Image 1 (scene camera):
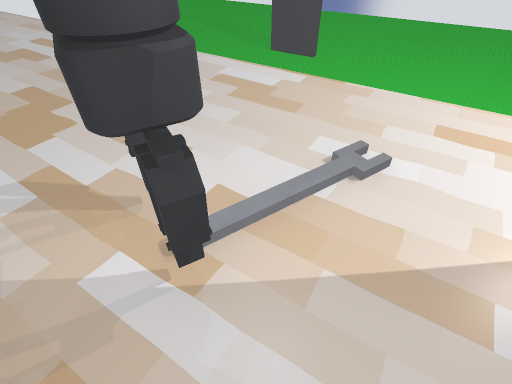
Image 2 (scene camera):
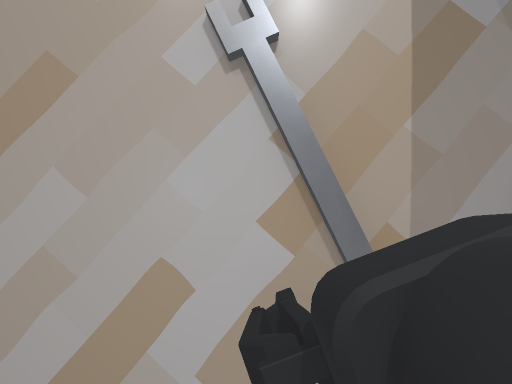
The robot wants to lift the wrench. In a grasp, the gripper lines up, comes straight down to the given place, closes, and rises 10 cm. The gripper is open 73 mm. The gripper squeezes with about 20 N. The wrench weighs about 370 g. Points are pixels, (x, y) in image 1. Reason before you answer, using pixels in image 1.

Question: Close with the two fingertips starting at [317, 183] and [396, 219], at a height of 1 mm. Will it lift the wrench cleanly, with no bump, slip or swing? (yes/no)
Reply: Way in: a finger hits the wrench at [322, 171].
Answer: no
